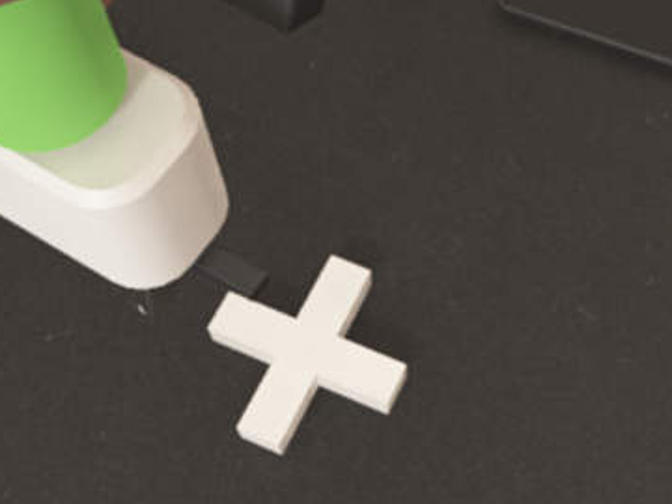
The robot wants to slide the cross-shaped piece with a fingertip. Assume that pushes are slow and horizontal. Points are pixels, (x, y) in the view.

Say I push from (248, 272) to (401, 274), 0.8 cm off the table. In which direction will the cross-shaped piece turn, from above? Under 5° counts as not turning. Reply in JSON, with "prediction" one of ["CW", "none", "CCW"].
{"prediction": "CW"}
